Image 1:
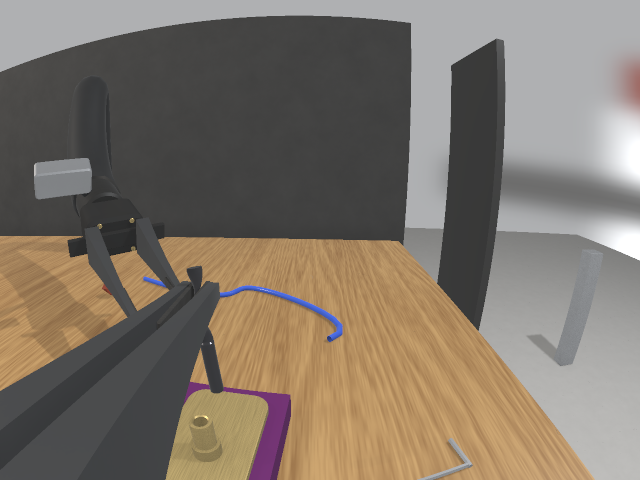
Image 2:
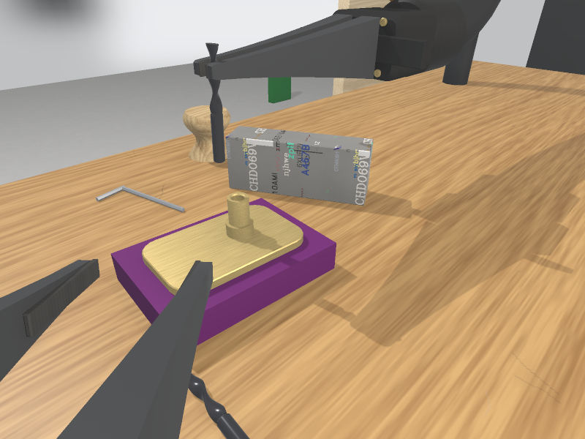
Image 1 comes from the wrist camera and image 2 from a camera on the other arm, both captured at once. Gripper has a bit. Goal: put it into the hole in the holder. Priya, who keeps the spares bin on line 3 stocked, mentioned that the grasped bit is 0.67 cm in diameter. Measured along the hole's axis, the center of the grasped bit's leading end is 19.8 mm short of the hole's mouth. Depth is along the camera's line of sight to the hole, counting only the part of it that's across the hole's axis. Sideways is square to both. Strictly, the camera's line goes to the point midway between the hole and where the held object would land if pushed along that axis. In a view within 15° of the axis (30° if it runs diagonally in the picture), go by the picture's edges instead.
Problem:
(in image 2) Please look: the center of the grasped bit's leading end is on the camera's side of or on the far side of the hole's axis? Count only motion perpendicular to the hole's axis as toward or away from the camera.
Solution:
far side
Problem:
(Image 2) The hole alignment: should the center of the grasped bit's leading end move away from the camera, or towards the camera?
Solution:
towards
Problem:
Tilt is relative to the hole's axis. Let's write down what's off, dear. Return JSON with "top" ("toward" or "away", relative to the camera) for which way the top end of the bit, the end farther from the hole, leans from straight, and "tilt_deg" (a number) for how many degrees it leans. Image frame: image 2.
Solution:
{"top": "toward", "tilt_deg": 3.8}
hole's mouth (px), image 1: (200,420)
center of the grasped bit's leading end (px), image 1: (217,390)
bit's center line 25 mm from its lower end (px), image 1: (207,346)
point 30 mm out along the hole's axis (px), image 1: (190,374)
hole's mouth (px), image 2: (237,197)
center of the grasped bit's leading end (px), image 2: (219,161)
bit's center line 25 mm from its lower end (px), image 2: (216,118)
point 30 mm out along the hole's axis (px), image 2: (234,148)
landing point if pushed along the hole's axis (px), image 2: (222,192)
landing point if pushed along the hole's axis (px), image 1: (222,419)
